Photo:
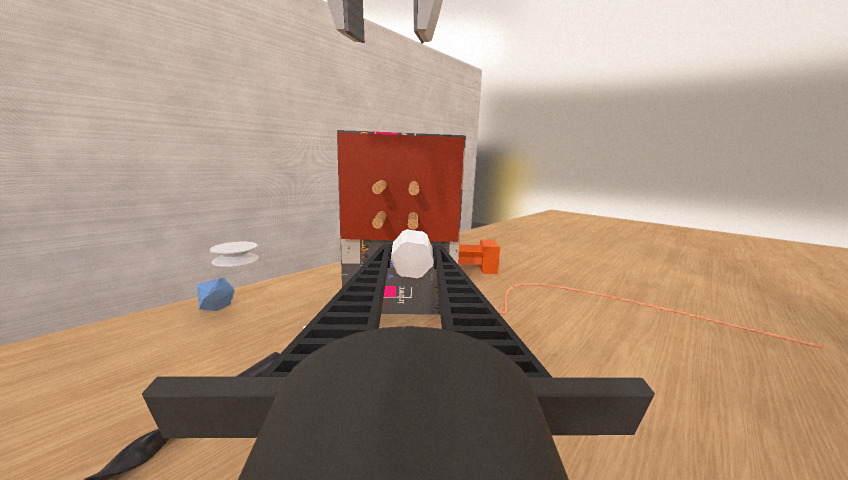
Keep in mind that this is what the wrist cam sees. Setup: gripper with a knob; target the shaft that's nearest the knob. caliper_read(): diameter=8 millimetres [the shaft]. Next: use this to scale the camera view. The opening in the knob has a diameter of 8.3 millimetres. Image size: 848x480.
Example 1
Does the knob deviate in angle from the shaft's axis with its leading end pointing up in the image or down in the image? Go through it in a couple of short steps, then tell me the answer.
Leading end at (412, 246)
10 mm back along its center line: (412, 255)
If it were straight, that would be at (412, 252)
The difference has a component of 3.5 px down in the image
At about 1.81 px/mm, that's 3.5 / 1.81 = 1.9 mm
Its back end leans asin(1.9 / 10) = 11° that way, so its leading end points up in the image
Answer: up

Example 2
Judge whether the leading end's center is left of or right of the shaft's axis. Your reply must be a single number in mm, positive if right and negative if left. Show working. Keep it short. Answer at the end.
Leading end at (412, 246), shaft at (413, 224)
Gap along the axis ≈ 61.9 mm
Pushed straight on, it lands at (413, 224)
Its miss has a component of 0.1 px right
Scale that way ≈ 1.34 px/mm
Offset = 0.1 / 1.34 = 0.1 mm
Answer: 0.1
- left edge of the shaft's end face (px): (407, 224)
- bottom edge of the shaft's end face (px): (413, 229)
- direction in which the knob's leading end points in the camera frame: [-0.04, -0.43, 0.90]
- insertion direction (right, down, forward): [-0.04, -0.25, 0.97]
